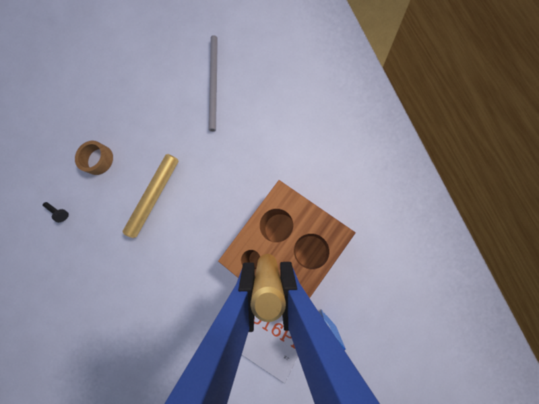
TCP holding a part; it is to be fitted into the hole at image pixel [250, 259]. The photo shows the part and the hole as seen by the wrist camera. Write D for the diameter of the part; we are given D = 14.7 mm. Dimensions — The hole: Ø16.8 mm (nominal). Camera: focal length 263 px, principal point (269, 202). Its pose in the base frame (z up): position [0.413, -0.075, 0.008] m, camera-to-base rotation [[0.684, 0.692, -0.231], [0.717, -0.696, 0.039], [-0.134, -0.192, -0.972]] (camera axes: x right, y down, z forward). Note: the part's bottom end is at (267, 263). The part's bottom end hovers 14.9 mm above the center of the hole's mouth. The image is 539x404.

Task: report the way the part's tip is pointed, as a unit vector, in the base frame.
[-0.21, 0.00, -0.98]
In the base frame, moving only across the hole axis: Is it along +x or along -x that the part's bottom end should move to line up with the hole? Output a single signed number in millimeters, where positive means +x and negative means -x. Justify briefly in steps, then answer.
Move right ≈ -15.8 mm, along [0.69, 0.72, 0.00]
Move toward the bottom of the picture ≈ -2.0 mm, along [0.72, -0.69, 0.00]
x: -15.8 × 0.69 + -2.0 × 0.72 = -12.3 mm
So: -12.3
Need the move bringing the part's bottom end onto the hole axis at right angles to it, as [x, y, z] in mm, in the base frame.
[-12.4, -10.1, 0.0]
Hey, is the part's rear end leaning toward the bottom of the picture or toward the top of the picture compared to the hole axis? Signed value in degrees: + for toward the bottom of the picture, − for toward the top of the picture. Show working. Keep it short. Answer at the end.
Tip at (267, 263)
50 mm back along its center line: (267, 279)
If it were straight, that would be at (254, 266)
The difference has a component of 13.8 px toward the bottom of the picture
At about 1.79 px/mm, that's 13.8 / 1.79 = 7.7 mm
Its rear end leans asin(7.7 / 50) = 9° that way, so its tip points toward the top of the picture
So: 9
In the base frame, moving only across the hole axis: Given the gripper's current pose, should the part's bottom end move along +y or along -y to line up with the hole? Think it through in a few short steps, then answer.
Move right ≈ -15.8 mm, along [0.69, 0.72, 0.00]
Move toward the bottom of the picture ≈ -2.0 mm, along [0.72, -0.69, 0.00]
y: -15.8 × 0.72 + -2.0 × -0.69 = -10.0 mm
So: -y
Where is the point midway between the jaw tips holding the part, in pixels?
(267, 280)
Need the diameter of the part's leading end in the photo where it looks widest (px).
15 px
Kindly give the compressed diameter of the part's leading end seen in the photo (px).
14 px
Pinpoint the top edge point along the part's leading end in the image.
(267, 255)
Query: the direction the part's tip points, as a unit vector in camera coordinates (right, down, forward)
[-0.01, 0.04, 1.00]
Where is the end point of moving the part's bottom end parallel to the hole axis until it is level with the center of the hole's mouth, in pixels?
(269, 262)
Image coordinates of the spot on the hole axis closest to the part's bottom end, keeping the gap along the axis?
(246, 260)
